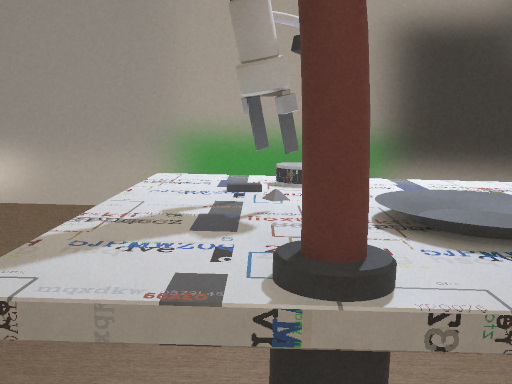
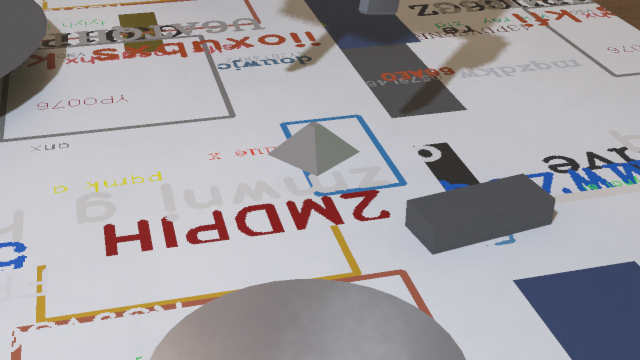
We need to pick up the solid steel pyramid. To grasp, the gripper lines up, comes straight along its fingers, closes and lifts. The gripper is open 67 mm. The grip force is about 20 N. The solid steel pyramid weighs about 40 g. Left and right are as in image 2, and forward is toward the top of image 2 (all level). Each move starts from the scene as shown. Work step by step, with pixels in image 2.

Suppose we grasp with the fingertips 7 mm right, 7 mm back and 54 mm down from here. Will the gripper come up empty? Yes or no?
Open fingertips: (272, 94) and (385, 139)
Their height above the table: 18 mm
Way in: clear.
Between the pads: nothing. They close 4 mm short of it.
Answer: Yes

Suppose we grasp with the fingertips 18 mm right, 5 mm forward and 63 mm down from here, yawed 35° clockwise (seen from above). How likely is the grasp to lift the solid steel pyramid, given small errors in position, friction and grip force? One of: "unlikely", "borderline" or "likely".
Open fingertips: (332, 91) and (371, 154)
Their height above the table: 9 mm
Way in: clear.
Between the pads: nothing. They close 2 mm short of it.
Answer: unlikely
